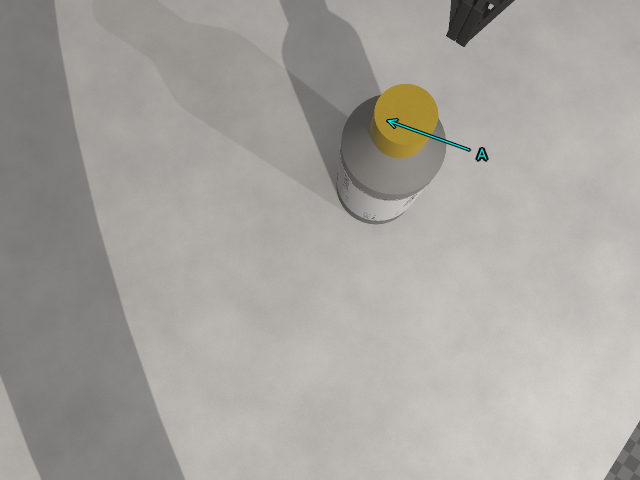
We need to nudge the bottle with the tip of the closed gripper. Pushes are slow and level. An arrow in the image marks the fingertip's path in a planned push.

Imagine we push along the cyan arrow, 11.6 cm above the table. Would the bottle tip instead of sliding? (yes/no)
yes
